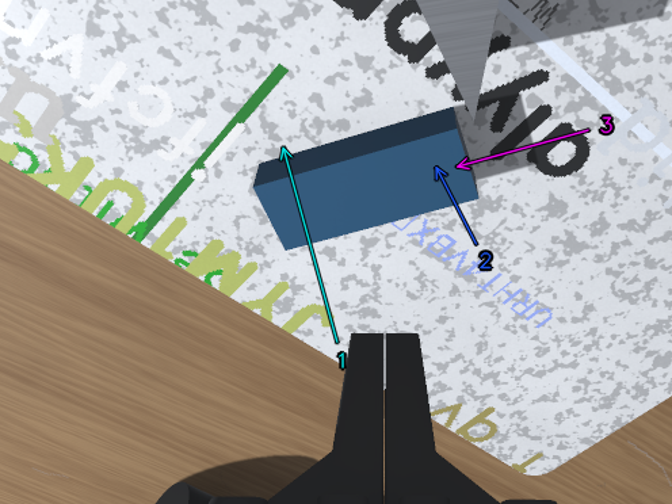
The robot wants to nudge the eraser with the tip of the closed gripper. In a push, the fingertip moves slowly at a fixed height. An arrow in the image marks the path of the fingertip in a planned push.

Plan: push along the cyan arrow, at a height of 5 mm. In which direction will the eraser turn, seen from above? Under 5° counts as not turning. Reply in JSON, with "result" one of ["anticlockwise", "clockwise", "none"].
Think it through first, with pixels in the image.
The push goes from [337, 342] to [283, 148].
In the image, it goes mostly up.
The center of mass is at [366, 180].
The push's line passes left of the center of mass.
Pushing up, left of the center of mass, turns it clockwise.
Answer: {"result": "clockwise"}
